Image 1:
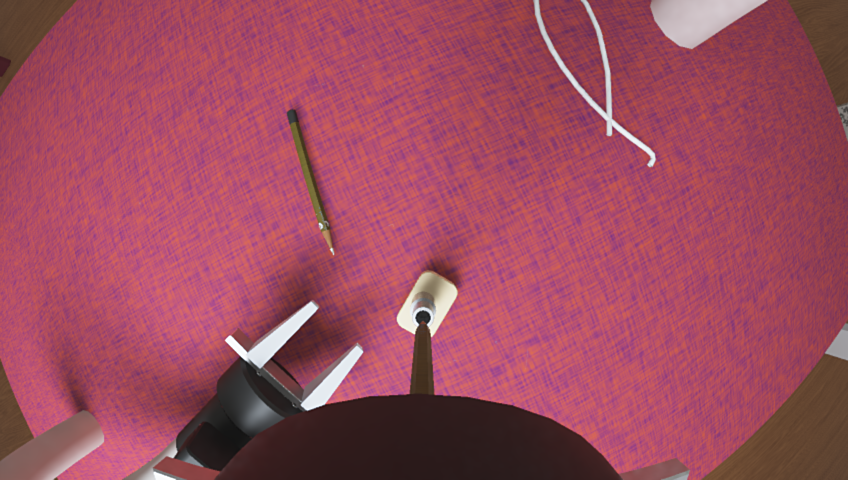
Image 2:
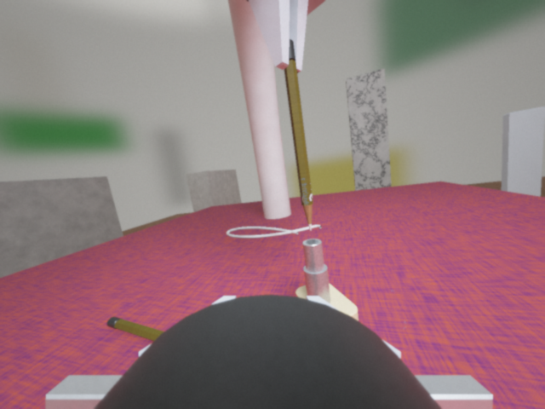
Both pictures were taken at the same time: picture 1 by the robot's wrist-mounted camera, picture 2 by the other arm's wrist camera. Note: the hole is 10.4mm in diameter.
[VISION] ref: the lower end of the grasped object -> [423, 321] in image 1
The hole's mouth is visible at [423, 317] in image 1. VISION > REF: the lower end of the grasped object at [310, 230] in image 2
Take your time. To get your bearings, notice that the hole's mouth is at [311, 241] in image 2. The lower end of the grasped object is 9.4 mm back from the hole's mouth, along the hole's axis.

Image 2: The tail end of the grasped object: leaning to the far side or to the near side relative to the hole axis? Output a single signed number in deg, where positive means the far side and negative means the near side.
0
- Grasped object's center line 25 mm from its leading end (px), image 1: [422, 332]
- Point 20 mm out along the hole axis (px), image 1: [423, 325]
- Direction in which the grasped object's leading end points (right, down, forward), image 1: [0.00, -0.02, 1.00]
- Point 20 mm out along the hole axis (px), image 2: [308, 217]
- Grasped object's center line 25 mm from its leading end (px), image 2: [306, 198]
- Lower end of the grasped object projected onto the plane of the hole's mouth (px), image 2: [312, 241]
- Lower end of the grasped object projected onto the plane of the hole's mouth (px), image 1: [423, 318]
